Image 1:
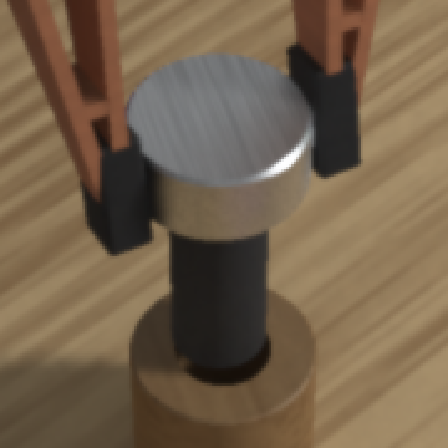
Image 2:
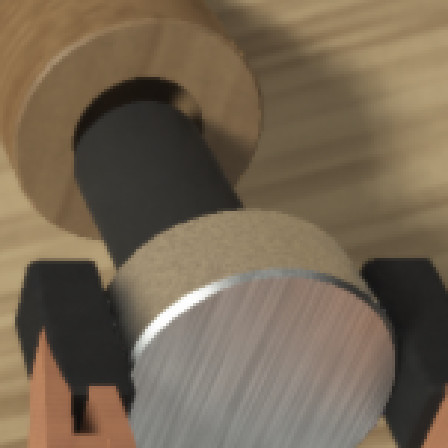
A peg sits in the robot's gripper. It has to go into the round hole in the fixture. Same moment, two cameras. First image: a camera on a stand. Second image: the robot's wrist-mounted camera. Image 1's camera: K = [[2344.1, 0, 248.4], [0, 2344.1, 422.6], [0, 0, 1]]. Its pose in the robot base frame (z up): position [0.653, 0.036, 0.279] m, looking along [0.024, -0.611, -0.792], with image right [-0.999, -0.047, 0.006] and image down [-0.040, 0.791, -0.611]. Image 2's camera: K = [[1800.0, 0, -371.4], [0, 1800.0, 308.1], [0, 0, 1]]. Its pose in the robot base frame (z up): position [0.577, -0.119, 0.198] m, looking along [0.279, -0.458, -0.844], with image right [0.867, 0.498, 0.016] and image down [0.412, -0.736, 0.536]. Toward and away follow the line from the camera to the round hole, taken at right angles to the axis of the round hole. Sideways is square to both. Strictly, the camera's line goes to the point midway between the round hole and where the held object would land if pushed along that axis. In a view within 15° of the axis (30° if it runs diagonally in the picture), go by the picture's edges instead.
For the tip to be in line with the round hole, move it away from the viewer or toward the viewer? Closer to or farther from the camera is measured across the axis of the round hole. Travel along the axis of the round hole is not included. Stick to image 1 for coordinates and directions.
toward
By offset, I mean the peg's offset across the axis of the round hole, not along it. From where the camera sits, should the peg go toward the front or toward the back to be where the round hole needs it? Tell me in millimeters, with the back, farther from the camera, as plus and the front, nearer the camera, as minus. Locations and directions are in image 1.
-2 mm
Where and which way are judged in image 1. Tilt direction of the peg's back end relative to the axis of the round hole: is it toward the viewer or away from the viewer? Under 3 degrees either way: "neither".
neither
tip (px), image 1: (218, 331)
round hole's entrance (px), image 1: (223, 348)
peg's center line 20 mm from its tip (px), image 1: (218, 228)
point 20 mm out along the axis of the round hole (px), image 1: (222, 247)
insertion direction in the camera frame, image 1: [-0.01, 0.61, 0.79]
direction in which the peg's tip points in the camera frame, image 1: [-0.01, 0.62, 0.79]
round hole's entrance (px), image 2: (137, 135)
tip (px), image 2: (137, 158)
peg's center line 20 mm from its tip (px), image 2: (192, 262)
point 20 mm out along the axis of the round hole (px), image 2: (194, 236)
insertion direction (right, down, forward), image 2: [-0.02, -0.54, 0.84]
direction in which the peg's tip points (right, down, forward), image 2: [-0.01, -0.54, 0.84]
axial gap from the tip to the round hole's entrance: 2 mm
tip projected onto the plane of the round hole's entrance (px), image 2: (133, 150)
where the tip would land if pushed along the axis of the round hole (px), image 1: (218, 339)
